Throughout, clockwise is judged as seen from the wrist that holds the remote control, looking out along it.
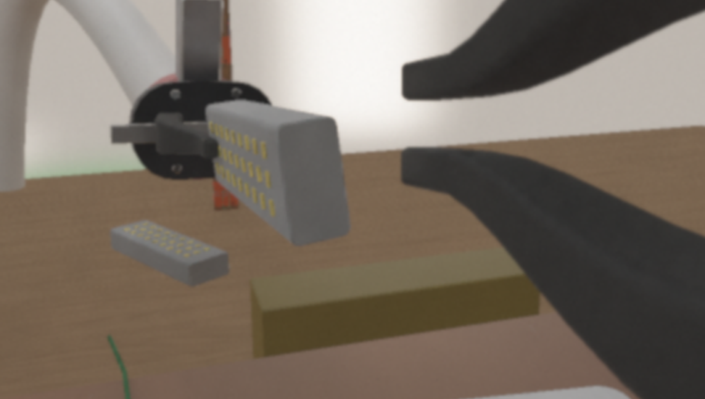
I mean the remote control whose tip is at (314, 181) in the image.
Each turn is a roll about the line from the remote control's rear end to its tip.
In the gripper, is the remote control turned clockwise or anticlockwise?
clockwise
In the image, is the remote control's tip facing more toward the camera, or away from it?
toward
